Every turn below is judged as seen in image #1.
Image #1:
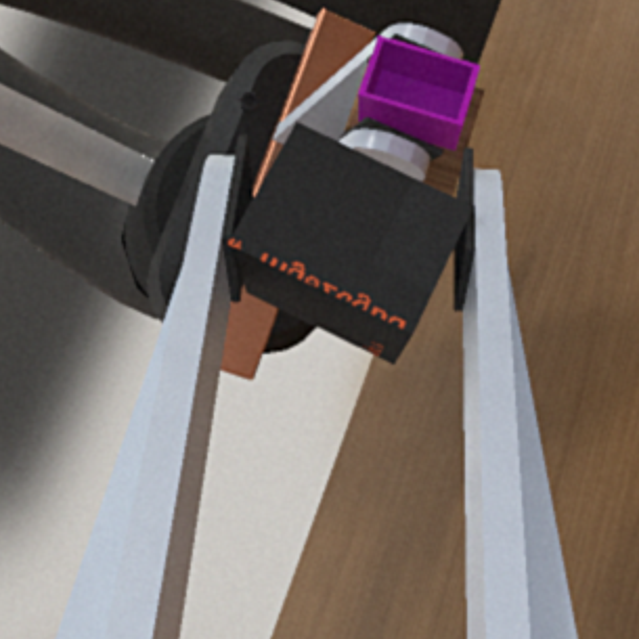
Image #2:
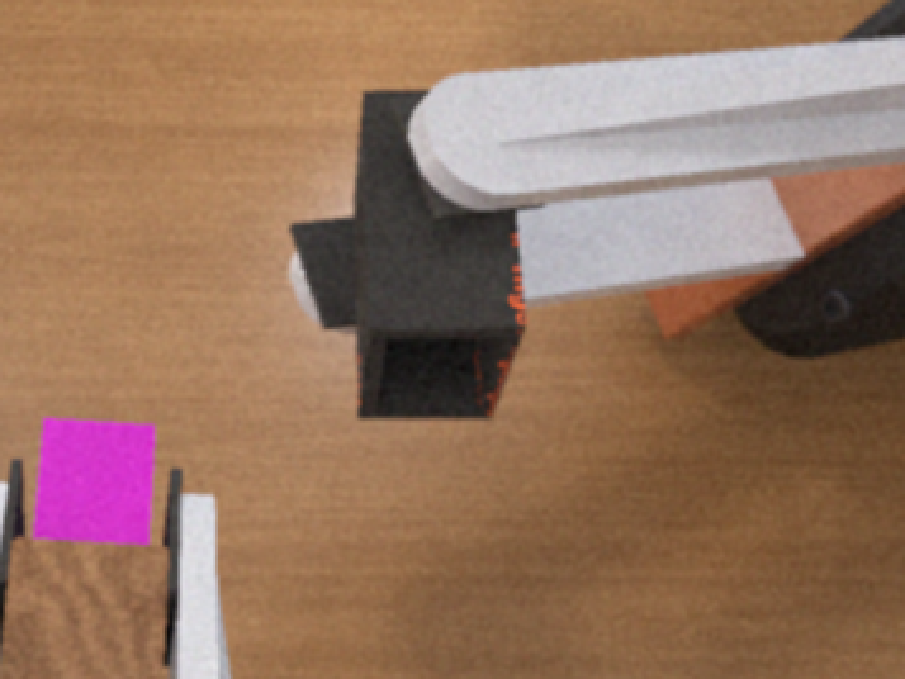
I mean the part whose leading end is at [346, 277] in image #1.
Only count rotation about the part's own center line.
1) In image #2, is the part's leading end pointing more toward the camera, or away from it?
toward
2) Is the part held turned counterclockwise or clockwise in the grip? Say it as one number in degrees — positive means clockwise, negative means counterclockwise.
23
